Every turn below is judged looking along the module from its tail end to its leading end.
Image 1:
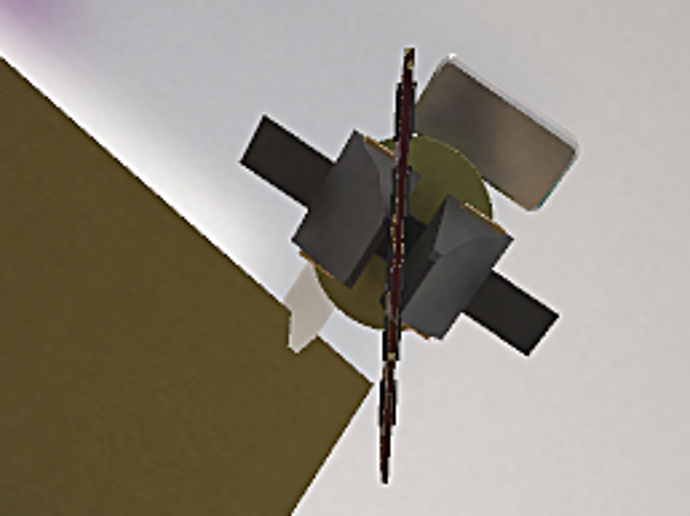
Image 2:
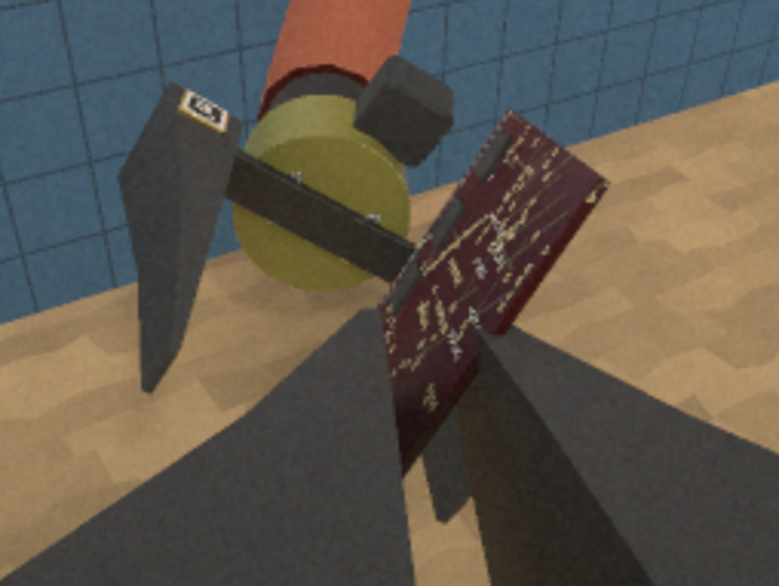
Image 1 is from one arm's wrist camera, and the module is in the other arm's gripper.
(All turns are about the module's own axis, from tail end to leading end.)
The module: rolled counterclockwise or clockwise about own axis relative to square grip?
clockwise
